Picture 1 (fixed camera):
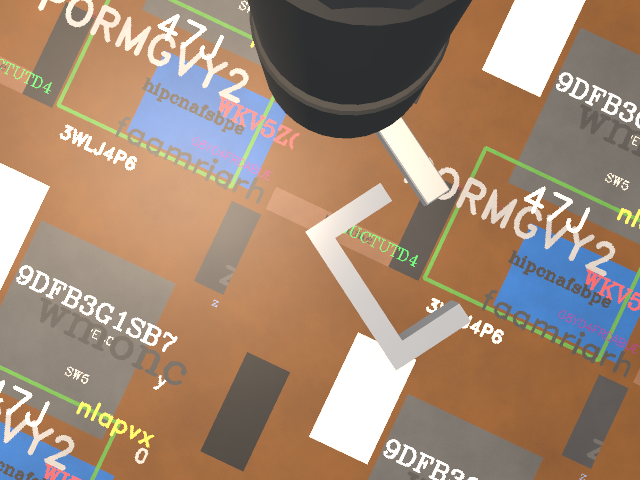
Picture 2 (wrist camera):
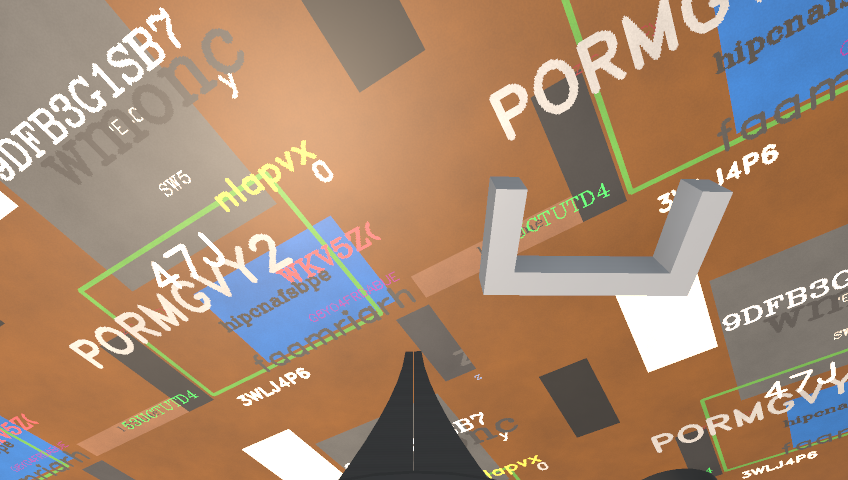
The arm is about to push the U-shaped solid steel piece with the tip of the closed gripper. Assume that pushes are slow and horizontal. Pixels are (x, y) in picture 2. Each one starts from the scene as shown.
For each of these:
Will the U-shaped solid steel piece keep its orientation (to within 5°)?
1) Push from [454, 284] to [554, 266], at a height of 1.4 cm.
Yes.
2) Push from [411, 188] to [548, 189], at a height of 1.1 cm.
No.
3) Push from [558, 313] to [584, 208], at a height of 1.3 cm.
No.
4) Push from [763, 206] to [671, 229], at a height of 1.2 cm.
Yes.
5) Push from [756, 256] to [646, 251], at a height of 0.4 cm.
Yes.
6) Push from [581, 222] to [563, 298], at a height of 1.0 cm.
No.
